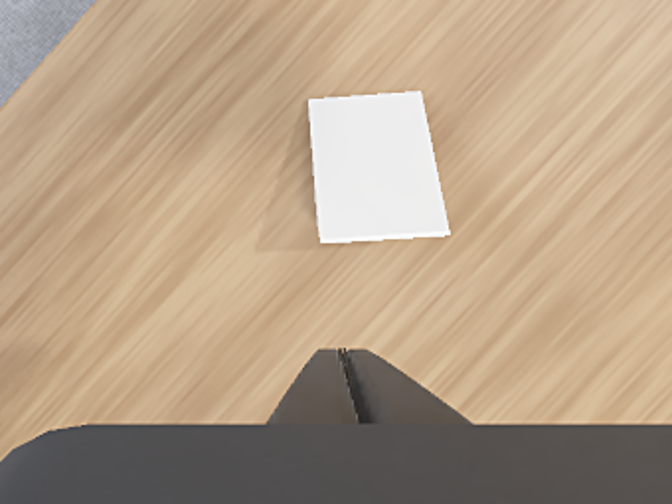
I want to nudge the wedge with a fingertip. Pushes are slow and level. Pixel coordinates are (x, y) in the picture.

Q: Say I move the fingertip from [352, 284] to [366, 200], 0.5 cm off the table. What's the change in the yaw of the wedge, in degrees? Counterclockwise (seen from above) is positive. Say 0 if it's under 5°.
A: 0
